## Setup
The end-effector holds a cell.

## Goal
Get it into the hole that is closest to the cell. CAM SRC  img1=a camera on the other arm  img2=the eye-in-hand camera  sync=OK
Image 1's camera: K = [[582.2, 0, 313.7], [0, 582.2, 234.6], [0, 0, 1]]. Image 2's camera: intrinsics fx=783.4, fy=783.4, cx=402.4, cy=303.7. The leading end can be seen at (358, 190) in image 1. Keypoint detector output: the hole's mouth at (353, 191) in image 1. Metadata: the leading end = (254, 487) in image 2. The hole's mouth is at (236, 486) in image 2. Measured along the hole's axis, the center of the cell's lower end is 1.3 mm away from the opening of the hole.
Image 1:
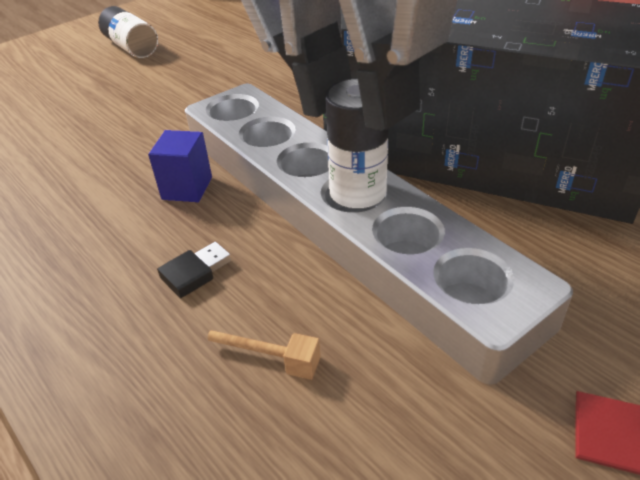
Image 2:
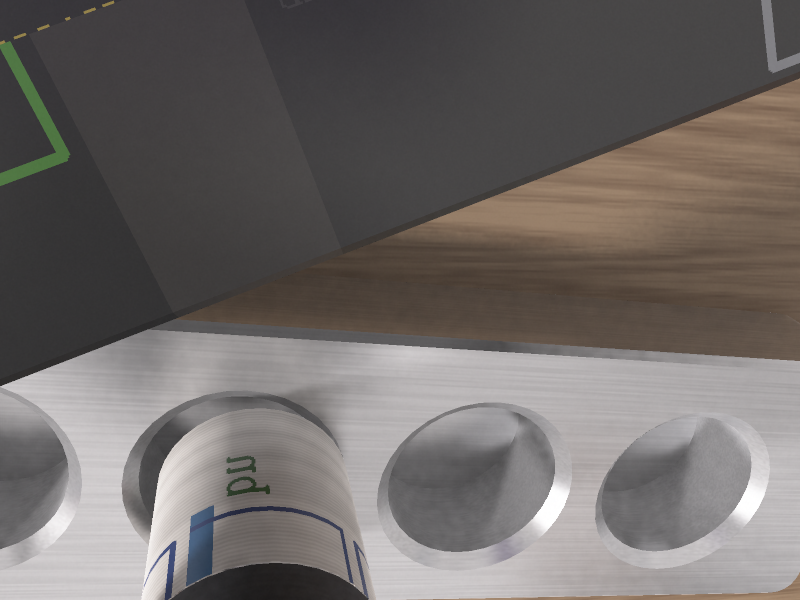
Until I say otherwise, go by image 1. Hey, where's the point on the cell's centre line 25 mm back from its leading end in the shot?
(357, 145)
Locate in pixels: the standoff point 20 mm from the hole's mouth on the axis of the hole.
(353, 155)
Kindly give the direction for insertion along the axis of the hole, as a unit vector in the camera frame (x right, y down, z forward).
[0.05, 0.74, 0.67]
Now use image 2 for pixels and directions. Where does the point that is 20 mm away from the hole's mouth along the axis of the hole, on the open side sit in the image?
(238, 588)
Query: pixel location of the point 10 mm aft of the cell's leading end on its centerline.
(256, 535)
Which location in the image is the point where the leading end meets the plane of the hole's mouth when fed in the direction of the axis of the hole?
(254, 482)
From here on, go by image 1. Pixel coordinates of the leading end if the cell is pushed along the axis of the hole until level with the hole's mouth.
(358, 193)
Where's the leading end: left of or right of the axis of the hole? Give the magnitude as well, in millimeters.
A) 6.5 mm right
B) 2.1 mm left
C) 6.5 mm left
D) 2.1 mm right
D
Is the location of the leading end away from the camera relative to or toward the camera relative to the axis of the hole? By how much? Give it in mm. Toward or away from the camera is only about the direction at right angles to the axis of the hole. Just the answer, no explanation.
1.3 mm toward
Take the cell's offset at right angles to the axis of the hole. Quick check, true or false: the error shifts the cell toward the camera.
True
